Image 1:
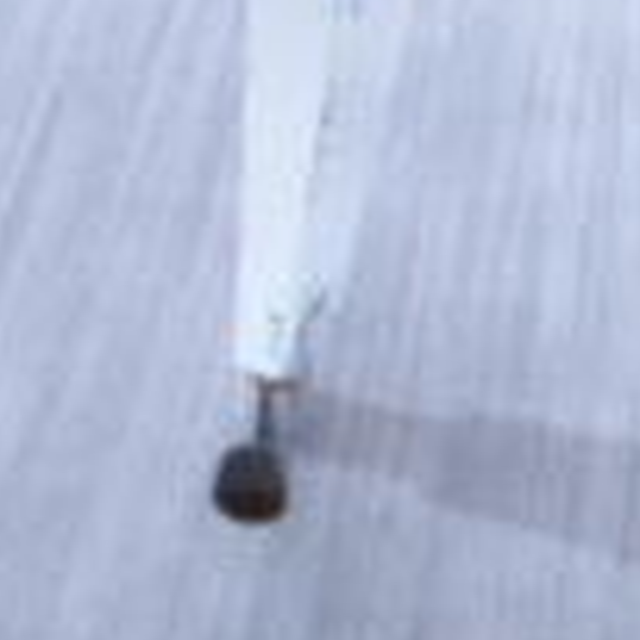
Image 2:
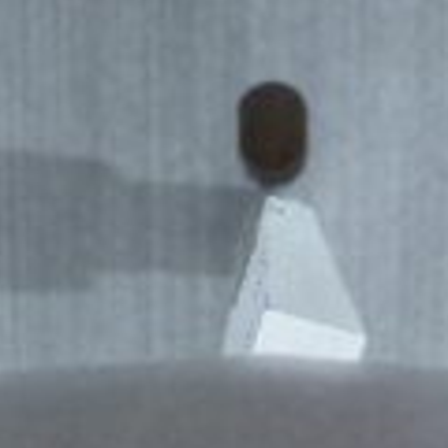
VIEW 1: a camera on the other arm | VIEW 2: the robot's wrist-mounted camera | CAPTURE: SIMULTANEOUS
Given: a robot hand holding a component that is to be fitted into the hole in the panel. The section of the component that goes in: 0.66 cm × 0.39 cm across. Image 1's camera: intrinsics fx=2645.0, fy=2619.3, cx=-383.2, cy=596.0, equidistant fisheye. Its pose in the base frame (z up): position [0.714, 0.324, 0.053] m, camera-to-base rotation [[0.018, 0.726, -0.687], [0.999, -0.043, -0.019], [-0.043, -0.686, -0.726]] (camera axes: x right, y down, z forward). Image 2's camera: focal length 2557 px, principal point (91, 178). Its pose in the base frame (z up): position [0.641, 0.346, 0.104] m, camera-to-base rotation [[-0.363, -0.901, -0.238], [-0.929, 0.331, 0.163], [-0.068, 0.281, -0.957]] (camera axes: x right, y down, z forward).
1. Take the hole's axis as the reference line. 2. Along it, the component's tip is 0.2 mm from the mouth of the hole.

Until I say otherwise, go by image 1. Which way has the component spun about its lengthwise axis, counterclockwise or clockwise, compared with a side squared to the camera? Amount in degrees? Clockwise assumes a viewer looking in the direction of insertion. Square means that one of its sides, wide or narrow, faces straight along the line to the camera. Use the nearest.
Clockwise, 18.8°
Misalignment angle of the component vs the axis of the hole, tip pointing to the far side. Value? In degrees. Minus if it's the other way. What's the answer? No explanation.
0.0
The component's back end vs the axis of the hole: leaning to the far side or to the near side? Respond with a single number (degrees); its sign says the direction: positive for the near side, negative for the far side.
0.0
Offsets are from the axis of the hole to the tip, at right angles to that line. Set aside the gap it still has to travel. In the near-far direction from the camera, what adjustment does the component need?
Move it nearer the camera.
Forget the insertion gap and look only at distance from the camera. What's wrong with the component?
Too far from the camera.
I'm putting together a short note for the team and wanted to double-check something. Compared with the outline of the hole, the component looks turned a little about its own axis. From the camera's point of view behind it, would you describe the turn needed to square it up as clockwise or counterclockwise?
Counterclockwise
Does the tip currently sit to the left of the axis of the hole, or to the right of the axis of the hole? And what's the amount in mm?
Right, 0.5 mm
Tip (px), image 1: (273, 411)
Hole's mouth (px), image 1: (253, 483)
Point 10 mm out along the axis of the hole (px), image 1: (273, 365)
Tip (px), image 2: (269, 233)
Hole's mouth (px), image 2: (272, 135)
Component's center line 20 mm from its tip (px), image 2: (268, 332)
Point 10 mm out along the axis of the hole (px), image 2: (272, 176)
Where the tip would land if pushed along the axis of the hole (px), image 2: (269, 233)
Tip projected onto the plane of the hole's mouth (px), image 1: (272, 412)
